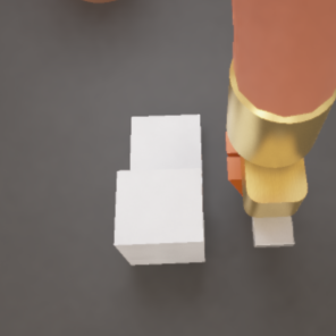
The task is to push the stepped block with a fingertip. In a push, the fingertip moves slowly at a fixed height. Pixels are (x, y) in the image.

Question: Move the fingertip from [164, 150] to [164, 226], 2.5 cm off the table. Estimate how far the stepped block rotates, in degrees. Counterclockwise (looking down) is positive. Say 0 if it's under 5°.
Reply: 0
